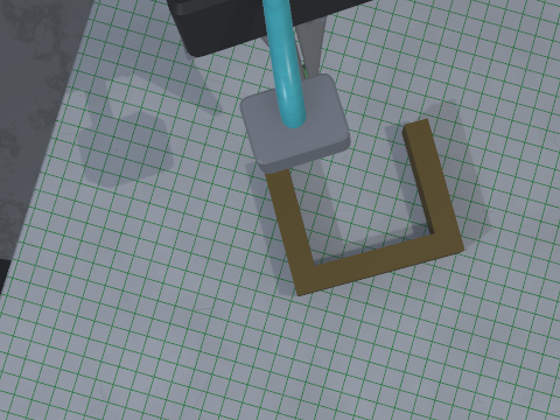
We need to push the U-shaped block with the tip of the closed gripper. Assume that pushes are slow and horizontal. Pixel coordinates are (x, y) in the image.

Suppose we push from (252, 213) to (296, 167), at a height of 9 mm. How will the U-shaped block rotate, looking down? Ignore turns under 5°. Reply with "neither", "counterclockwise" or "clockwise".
clockwise
